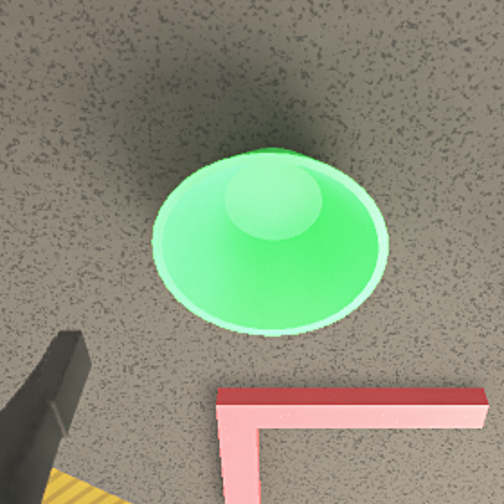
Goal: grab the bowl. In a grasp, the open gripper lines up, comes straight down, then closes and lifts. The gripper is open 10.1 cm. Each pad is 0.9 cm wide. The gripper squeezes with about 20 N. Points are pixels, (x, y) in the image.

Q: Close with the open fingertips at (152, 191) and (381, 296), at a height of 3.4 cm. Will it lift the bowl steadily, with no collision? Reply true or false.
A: true
